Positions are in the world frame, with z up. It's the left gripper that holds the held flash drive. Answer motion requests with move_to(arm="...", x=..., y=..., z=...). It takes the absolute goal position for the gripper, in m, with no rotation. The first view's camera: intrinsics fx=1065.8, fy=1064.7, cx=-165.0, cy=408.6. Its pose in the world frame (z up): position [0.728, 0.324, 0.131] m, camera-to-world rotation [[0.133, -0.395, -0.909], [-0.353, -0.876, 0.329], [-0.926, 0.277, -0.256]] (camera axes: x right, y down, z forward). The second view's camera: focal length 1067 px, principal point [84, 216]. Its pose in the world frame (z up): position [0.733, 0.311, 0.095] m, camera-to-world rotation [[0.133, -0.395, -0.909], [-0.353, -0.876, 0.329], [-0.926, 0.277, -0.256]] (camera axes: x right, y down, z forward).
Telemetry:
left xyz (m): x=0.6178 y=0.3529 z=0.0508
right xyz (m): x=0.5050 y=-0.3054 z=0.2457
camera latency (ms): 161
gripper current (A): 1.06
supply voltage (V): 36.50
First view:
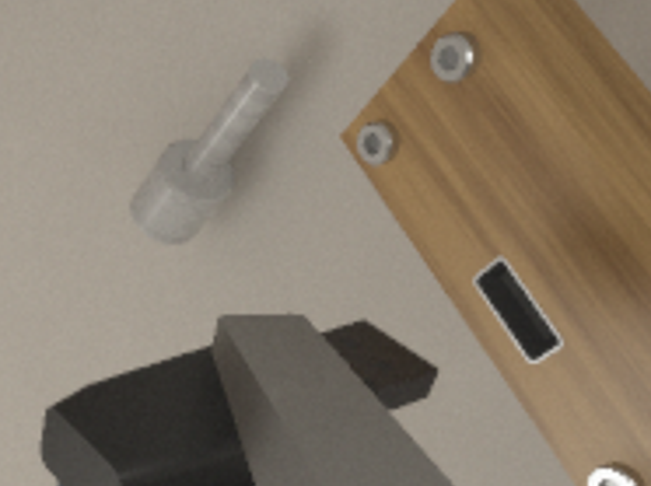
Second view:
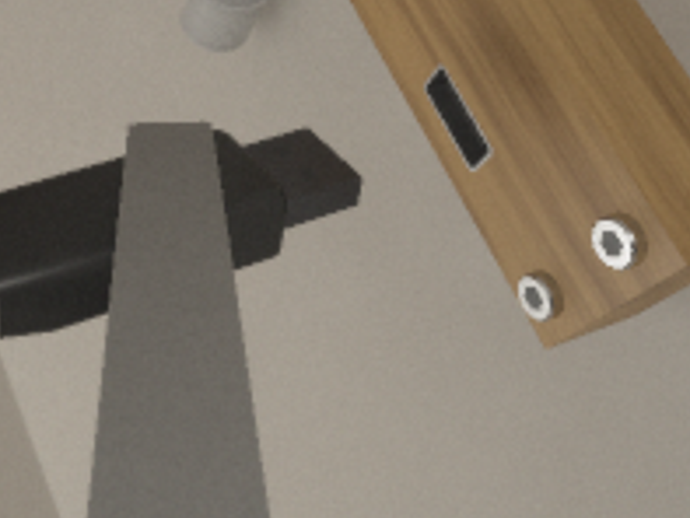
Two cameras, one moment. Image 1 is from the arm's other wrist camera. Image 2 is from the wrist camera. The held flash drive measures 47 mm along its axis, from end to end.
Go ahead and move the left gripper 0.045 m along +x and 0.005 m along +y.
move_to(arm="left", x=0.6628, y=0.3579, z=0.0508)
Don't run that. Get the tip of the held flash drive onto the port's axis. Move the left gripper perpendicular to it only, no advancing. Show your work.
Now at x=0.6178 y=0.3529 z=0.0508
Move by x=0.0034 y=0.0000 z=0.0000
x: 0.6178 + 0.0034 = 0.6212
y: 0.3529 + 0.0000 = 0.3529
z: 0.0508 + 0.0000 = 0.0508
=> move_to(arm="left", x=0.6212, y=0.3529, z=0.0508)
